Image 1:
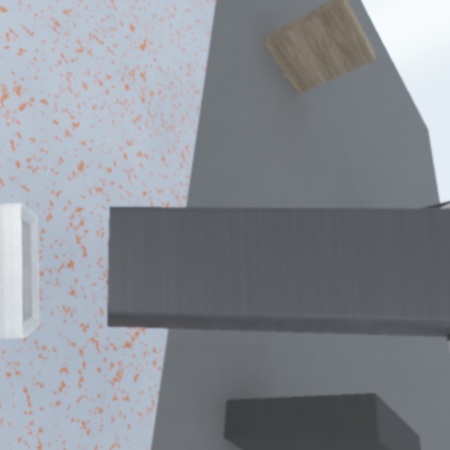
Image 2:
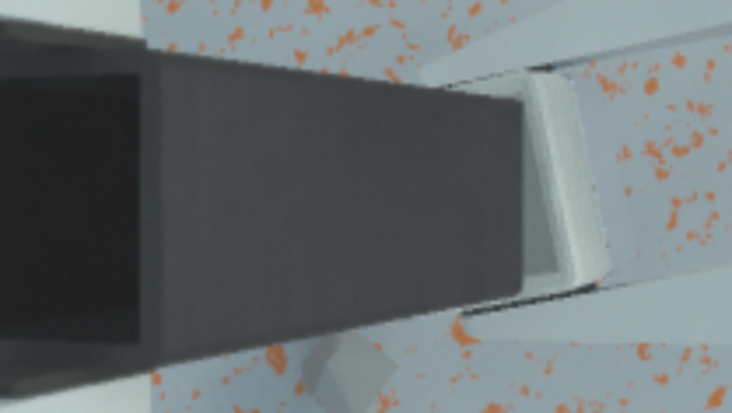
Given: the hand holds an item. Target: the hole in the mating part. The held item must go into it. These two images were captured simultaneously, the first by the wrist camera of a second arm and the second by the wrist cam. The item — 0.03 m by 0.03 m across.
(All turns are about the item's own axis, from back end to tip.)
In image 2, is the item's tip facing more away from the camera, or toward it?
Away
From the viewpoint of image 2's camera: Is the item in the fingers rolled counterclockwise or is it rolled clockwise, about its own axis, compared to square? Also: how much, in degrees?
Clockwise, 2 degrees
